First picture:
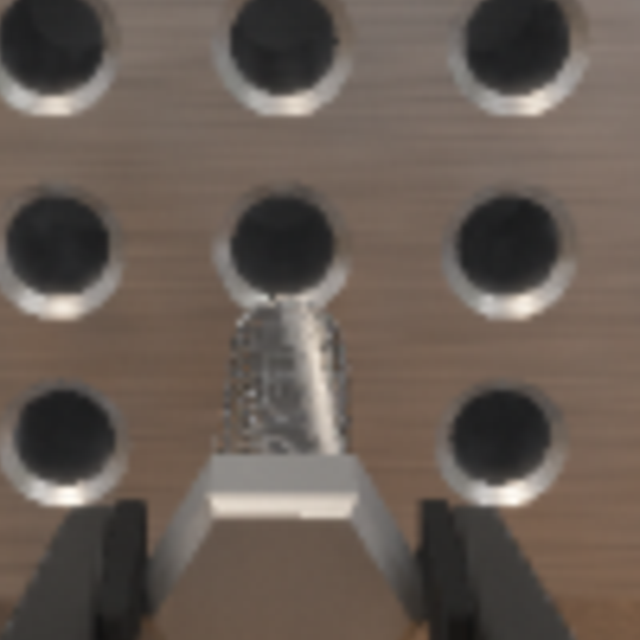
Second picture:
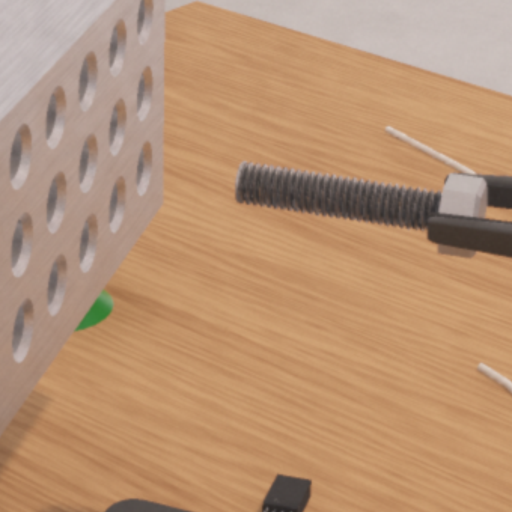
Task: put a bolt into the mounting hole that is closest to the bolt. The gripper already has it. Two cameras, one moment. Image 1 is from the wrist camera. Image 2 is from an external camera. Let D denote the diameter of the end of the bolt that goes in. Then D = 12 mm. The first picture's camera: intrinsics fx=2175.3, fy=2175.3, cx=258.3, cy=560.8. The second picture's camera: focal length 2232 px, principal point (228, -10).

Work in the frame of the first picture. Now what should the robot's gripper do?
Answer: It's lined up and straight, so push it straight in.
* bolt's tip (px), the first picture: (287, 350)
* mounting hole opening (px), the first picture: (283, 250)
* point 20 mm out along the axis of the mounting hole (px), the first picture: (284, 292)
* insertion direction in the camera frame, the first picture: [0.00, -0.36, 0.93]
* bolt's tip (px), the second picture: (240, 181)
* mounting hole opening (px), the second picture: (88, 162)
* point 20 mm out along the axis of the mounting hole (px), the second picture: (158, 171)
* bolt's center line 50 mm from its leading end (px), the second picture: (421, 209)
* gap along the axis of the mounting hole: 43 mm
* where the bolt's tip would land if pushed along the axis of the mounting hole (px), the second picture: (88, 163)
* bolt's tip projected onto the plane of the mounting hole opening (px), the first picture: (283, 251)
